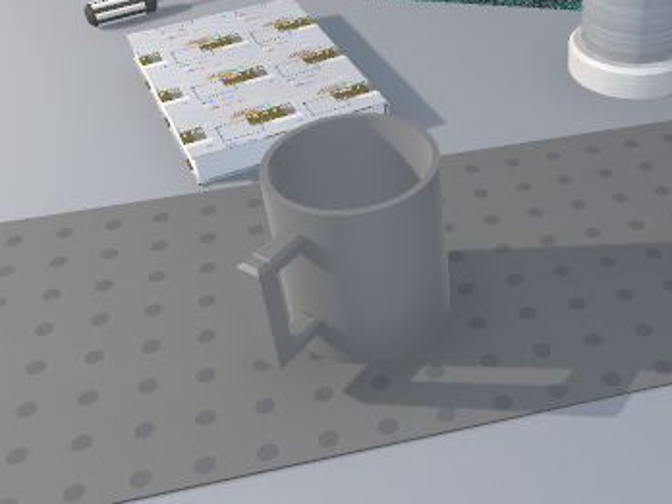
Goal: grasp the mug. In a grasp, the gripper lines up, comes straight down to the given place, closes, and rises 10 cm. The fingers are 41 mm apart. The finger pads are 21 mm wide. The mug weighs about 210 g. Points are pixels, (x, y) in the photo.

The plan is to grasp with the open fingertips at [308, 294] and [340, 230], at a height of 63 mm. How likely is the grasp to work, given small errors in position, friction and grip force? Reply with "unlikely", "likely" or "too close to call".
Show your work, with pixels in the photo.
Way in: clear.
The fingers overlap it by 24 mm from their tips.
Width at the pads: 12 mm
Once gripped, the pads press on it about 5° from head-on.
Weight: about 210 g
Center of mass: [354, 254], 31 mm horizontally from the middle of where it's gripped
The pads can hold that.
Answer: likely
